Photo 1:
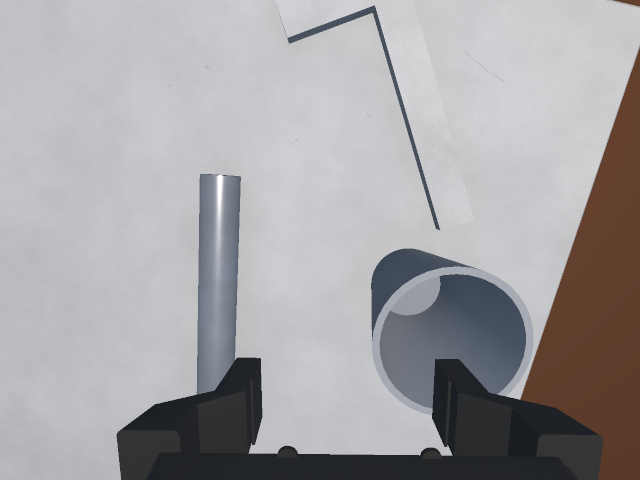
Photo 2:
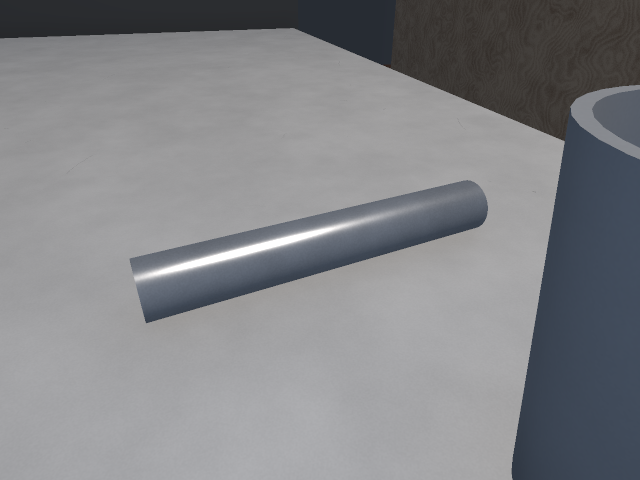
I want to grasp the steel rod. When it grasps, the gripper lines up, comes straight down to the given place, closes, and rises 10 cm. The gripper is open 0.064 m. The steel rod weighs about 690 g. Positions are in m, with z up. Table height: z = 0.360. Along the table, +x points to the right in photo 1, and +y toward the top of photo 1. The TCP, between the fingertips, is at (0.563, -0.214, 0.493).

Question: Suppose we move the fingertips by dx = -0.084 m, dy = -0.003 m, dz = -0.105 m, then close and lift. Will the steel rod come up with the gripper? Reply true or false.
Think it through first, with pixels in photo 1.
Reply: Open fingertips: (160, 301) and (258, 301)
Their height above the table: 0.028 m
Way in: clear.
Between the pads: nothing. They close 0.002 m short of it.
Answer: false

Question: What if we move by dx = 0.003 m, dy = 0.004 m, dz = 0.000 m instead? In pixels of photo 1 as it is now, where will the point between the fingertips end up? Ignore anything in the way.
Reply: (354, 377)

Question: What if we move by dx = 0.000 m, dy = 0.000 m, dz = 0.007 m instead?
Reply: (348, 399)

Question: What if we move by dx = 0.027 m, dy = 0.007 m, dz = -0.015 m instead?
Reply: (411, 352)

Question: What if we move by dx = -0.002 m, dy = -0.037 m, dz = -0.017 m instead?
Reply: (339, 443)
